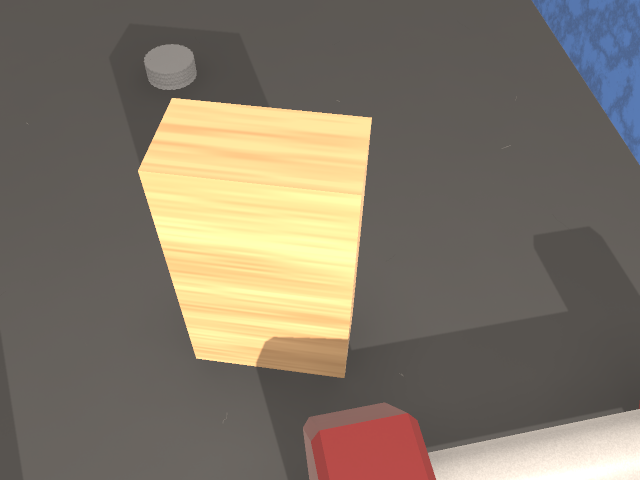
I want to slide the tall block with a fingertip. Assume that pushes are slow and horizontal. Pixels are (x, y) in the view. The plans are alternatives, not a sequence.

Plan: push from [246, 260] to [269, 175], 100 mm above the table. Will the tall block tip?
Yes.

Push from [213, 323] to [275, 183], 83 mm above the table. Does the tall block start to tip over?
Yes.
